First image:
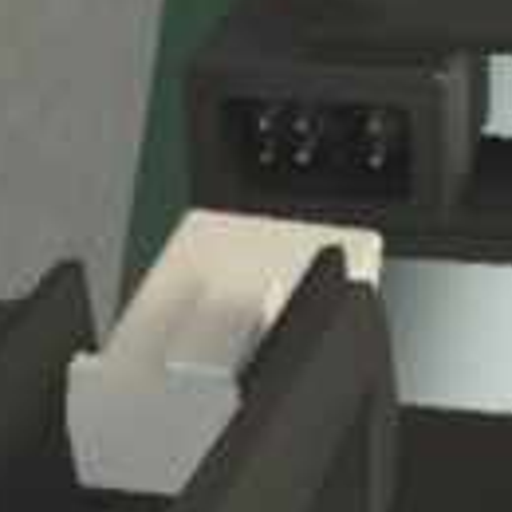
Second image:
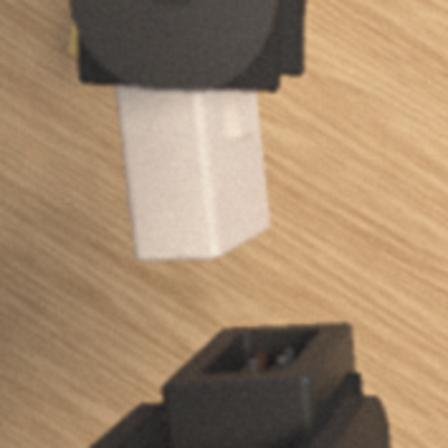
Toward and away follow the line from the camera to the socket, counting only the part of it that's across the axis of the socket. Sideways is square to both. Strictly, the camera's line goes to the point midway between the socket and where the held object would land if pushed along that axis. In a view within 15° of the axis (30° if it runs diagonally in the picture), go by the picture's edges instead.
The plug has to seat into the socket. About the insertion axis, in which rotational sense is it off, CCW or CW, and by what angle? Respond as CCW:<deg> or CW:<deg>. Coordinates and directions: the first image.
CW:6

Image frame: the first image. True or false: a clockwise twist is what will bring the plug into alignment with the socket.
False

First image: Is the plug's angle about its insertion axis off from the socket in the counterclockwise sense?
No.

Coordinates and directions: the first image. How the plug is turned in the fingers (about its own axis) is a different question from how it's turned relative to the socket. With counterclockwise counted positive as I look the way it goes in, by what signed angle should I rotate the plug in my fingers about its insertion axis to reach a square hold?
12°

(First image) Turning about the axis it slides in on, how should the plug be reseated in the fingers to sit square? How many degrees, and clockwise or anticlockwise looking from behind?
12 degrees anticlockwise

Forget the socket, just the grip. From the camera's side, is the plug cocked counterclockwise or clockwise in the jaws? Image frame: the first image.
clockwise

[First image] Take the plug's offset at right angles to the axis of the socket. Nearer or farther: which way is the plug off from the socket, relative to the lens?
Farther
